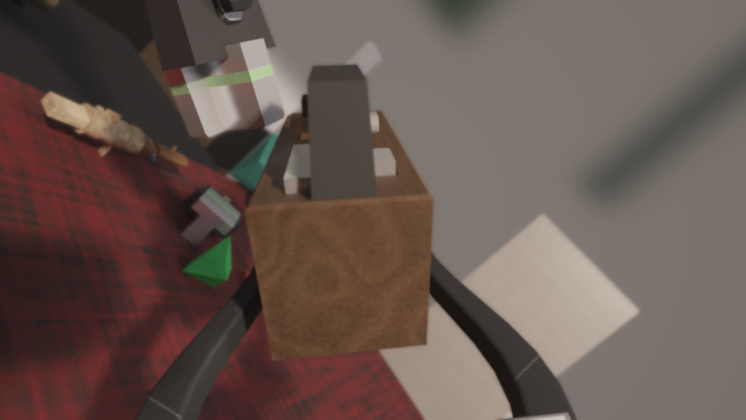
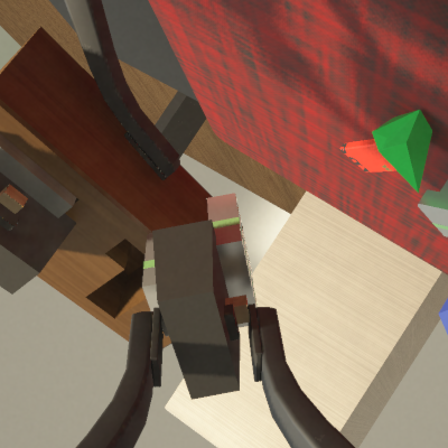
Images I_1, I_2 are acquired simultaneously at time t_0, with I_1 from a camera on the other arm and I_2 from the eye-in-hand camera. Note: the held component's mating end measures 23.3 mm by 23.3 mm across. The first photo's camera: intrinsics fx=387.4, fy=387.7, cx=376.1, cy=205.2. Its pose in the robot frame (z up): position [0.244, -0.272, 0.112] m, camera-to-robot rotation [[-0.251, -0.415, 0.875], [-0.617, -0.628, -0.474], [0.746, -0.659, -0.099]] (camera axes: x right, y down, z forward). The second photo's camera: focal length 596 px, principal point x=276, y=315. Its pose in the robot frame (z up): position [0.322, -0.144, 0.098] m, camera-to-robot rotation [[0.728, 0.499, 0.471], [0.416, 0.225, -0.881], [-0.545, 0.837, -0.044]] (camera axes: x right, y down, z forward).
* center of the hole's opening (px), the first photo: x=338, y=127
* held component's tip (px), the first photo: x=246, y=124
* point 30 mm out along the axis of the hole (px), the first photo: x=331, y=23
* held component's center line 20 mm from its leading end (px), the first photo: x=224, y=56
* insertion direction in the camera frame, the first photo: [0.02, 0.90, 0.43]
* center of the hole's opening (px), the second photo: x=129, y=288
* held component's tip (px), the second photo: x=198, y=240
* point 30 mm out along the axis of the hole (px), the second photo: x=105, y=371
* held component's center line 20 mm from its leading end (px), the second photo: x=199, y=287
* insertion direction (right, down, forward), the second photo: [0.01, -0.70, 0.72]
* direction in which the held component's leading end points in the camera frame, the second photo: [-0.12, -0.63, 0.77]
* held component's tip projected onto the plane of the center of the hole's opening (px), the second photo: x=199, y=234
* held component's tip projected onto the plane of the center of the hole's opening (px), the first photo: x=247, y=132
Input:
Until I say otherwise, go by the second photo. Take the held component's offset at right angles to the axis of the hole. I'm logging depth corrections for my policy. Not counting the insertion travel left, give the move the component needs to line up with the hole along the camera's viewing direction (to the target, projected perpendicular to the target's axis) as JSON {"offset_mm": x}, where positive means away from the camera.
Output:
{"offset_mm": 24.1}
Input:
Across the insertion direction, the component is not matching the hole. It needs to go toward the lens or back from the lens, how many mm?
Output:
Back from the lens, 24.1 mm.
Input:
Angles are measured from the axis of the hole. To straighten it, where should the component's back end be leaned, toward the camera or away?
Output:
It should be leaned away from the camera.
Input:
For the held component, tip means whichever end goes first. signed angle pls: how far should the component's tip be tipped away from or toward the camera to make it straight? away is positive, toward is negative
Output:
-7°
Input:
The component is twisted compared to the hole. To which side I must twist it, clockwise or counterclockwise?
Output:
Counterclockwise
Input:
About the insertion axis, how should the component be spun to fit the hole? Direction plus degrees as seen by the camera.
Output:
CCW 30°
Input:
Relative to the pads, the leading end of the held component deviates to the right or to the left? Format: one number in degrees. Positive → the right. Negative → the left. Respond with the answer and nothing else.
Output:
0
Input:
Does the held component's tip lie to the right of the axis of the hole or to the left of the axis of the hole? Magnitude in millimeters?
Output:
14.4 mm right
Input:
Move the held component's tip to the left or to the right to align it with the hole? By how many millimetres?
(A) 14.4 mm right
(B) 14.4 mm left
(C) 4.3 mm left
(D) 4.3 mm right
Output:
B
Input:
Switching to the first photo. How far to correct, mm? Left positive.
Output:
-28.0 mm
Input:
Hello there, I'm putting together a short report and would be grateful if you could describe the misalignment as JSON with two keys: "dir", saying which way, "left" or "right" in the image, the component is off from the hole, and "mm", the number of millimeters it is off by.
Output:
{"dir": "left", "mm": 28.0}
